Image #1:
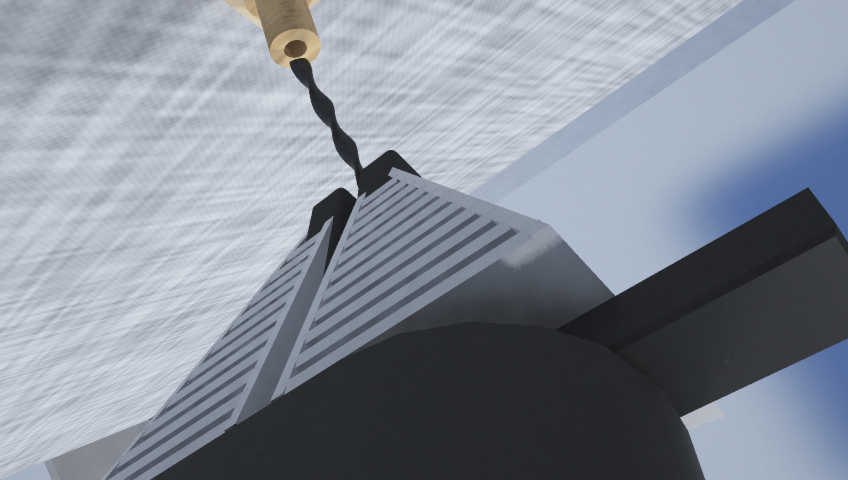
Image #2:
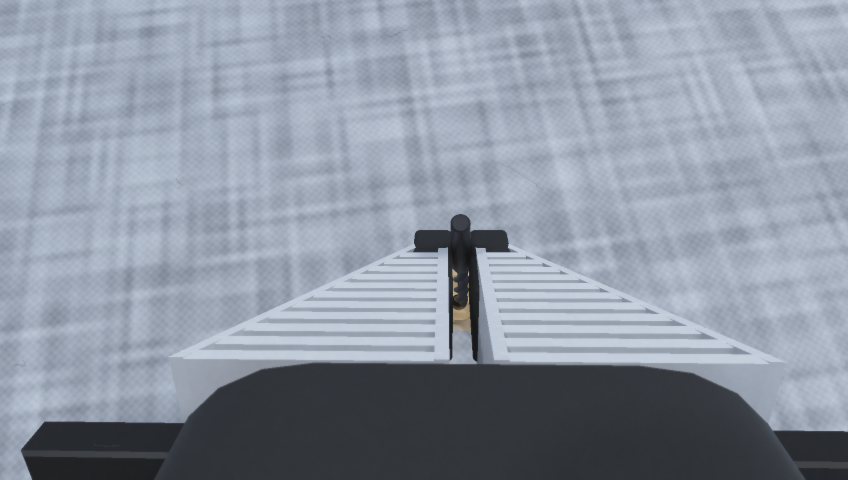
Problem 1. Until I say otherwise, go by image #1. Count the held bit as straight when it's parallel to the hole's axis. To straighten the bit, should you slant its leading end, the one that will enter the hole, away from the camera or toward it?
away
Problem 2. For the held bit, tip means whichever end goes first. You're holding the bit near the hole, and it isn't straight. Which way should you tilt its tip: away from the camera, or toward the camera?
away
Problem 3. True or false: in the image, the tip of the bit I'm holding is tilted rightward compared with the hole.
False
